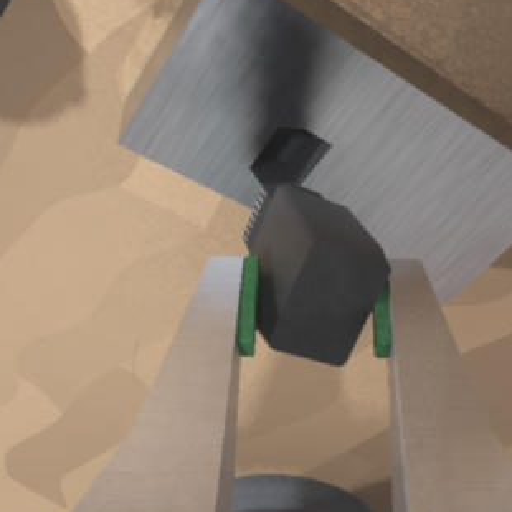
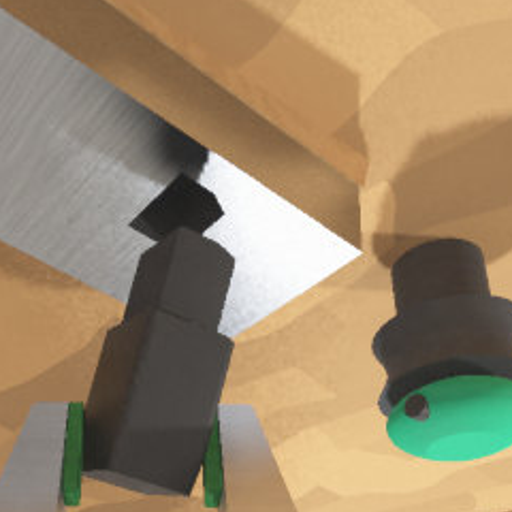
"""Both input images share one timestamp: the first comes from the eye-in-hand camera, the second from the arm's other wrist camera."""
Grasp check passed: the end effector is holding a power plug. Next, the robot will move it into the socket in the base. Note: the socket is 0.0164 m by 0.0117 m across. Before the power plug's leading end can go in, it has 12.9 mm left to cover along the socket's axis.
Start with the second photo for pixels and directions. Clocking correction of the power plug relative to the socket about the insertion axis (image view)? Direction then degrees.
CW 8 deg
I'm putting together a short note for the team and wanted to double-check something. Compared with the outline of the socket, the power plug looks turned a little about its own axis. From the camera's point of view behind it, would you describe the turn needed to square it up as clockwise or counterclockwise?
Clockwise
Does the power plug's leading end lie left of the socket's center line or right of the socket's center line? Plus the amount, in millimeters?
right, 2 mm
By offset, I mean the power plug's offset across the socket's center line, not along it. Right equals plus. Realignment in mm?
-2 mm
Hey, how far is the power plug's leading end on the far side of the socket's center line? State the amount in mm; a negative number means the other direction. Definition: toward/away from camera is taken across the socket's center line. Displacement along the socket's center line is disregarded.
-5
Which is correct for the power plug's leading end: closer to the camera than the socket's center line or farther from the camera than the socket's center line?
closer
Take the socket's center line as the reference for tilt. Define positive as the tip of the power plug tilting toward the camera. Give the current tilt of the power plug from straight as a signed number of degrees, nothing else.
18
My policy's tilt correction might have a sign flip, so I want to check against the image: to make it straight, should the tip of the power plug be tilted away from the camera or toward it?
The tip should be tilted away from the camera.
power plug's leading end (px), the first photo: (278, 220)
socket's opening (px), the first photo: (287, 160)
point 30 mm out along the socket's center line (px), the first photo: (296, 256)
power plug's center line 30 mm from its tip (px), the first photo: (315, 281)
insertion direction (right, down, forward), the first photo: [-0.09, -0.72, 0.69]
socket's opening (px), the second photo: (179, 216)
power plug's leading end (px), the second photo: (190, 253)
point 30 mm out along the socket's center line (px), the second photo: (165, 356)
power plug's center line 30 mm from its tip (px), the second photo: (143, 427)
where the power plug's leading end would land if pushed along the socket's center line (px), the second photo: (195, 195)
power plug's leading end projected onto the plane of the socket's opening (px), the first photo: (275, 181)
